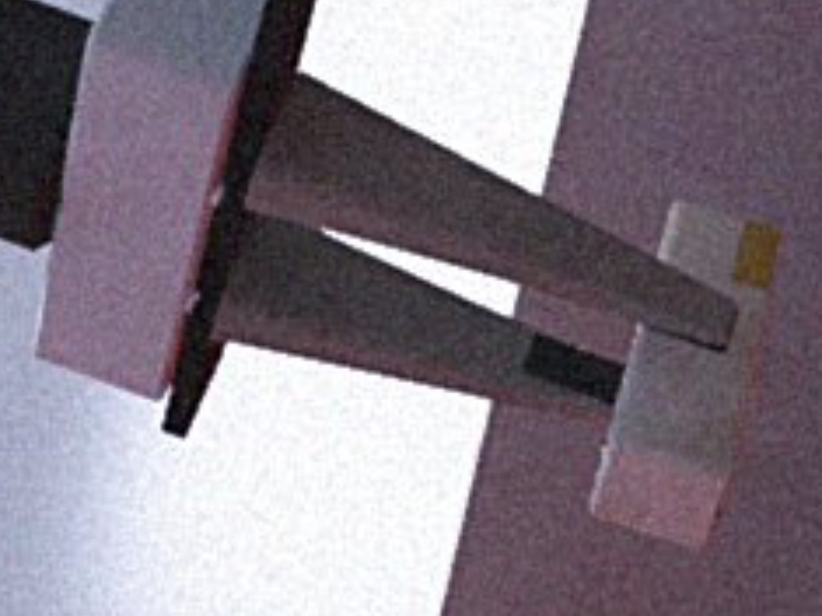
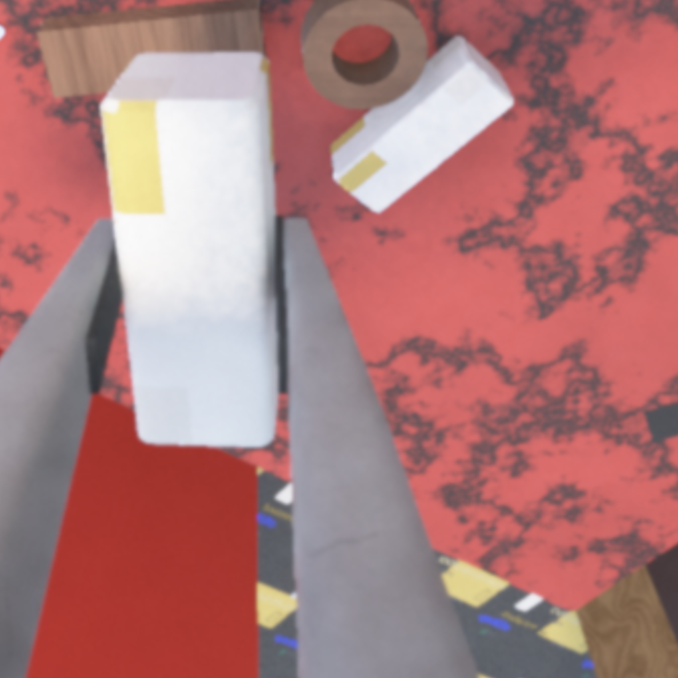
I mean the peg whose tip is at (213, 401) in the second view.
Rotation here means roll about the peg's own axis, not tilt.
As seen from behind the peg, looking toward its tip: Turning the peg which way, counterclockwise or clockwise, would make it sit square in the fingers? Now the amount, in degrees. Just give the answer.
Counterclockwise, 5°
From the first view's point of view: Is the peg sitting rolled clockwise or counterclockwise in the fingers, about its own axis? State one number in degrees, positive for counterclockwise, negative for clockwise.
5
